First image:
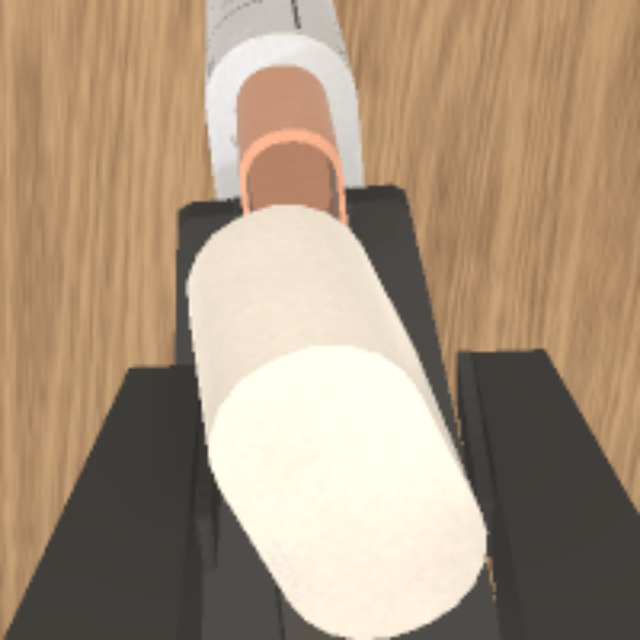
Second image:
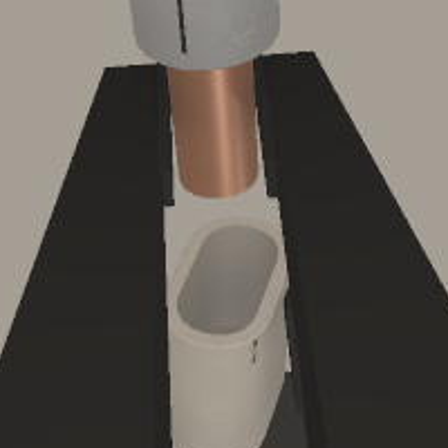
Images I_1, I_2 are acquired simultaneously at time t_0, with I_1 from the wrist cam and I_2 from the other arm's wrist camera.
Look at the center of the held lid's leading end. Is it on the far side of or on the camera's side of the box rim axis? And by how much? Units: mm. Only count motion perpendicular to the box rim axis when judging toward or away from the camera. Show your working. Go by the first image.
The first image: leading end at (307, 338), box rim at (296, 226)
The second image: leading end at (228, 277), box rim at (216, 144)
Let g be the gap along the axis, d the offset away from the first image's camera, and s the offset to the right in the first image
s ≈ -0.3 mm
In the first image it looks 10.5 mm out along the axis: 0.37 g + 0.93 d = 10.5
In the second image it looks 20.7 mm out along the axis: 0.75 g + 0.66 d - 0.02 s = 20.7
Solving: g = 27.2 mm, d = 0.5 mm
=> 0.5 mm to the far side
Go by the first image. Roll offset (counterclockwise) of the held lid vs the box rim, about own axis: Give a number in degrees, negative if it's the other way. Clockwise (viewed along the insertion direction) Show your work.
Across its leading end, its midline runs from (226, 378) to (389, 299)
Matched to the box rim, that would run from (216, 350) to (397, 327)
So it's rolled about 21° counterclockwise
=> 21
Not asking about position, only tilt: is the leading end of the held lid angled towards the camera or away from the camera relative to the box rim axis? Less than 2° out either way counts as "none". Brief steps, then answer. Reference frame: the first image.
Leading end at (307, 338)
20 mm back along its center line: (336, 441)
If it were straight, that would be at (320, 441)
The difference has a component of 1.4 px away from the camera
At about 10.55 px/mm, that's 1.4 / 10.55 = 0.1 mm
Its rear end leans asin(0.1 / 20) = 0° that way
=> none
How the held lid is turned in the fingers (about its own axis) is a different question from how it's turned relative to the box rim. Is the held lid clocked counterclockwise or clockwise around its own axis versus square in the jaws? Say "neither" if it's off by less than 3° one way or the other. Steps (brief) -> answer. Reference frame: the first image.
Across its leading end, its midline runs from (226, 378) to (389, 299)
Square in the fingers, that would run from (216, 347) to (397, 330)
So it's rolled about 23° counterclockwise
=> counterclockwise
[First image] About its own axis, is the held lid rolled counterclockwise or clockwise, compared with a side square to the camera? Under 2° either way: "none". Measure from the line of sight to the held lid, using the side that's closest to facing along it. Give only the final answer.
counterclockwise
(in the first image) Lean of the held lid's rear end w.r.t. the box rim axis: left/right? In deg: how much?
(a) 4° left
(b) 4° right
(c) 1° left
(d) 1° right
b
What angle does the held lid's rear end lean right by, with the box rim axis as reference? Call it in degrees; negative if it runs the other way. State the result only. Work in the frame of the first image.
4
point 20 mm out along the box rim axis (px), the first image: (305, 301)
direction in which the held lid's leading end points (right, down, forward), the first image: [-0.18, -0.47, 0.87]
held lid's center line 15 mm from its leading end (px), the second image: (227, 340)
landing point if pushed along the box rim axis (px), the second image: (218, 147)
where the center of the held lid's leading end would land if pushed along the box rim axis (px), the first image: (294, 231)
